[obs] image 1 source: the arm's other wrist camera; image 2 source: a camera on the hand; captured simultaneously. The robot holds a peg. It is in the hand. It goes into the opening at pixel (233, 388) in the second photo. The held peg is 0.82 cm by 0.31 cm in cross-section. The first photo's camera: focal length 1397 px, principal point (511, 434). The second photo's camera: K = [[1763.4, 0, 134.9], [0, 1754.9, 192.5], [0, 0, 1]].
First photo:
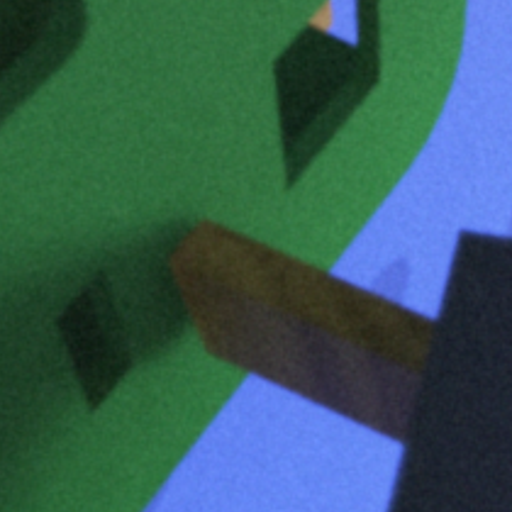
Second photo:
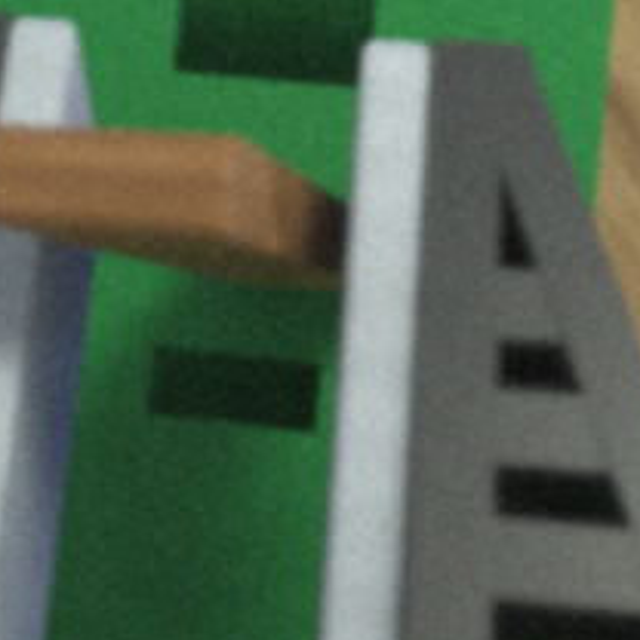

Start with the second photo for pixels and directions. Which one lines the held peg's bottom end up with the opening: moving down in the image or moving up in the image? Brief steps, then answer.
Tip at (310, 256), opening at (233, 388)
Gap along the axis ≈ 0.6 mm
Pushed straight in, it lands at (310, 257)
Its miss has a component of 131.1 px up in the image
Scale that way ≈ 19.44 px/mm
Offset = 131.1 / 19.44 = 6.7 mm
Answer: down
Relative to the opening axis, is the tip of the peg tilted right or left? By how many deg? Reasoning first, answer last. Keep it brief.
Tip at (310, 256)
30 mm back along its center line: (164, 201)
If it were straight, that would be at (258, 201)
The difference has a component of 94.7 px left
At about 28.83 px/mm, that's 94.7 / 28.83 = 3.3 mm
Its rear end leans asin(3.3 / 30) = 6° that way, so its tip points right
Answer: 6° right
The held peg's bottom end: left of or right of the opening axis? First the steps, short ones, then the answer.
Tip at (310, 256), opening at (233, 388)
Gap along the axis ≈ 0.6 mm
Pushed straight in, it lands at (310, 257)
Its miss has a component of 78.3 px right
Scale that way ≈ 19.48 px/mm
Offset = 78.3 / 19.48 = 4.0 mm
Answer: right
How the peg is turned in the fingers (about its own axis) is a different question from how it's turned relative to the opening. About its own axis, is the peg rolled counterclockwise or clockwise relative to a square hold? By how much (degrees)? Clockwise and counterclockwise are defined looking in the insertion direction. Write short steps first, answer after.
Across its tip, its midline runs from (307, 287) to (312, 226)
Square in the fingers, that would run from (307, 287) to (312, 226)
So it's rolled about 0°
Answer: 0°
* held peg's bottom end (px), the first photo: (200, 285)
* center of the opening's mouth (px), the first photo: (97, 343)
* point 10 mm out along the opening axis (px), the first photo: (268, 434)
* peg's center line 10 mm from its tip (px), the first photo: (357, 357)
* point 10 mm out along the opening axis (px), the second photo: (211, 391)
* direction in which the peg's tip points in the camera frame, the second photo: [0.26, 0.10, 0.96]
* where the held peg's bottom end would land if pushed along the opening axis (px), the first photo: (191, 280)
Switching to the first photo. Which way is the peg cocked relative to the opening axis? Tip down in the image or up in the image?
down
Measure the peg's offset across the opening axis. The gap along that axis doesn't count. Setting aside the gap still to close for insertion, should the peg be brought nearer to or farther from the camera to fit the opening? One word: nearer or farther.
nearer
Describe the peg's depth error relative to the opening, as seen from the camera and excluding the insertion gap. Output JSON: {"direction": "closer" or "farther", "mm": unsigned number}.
{"direction": "farther", "mm": 6.0}
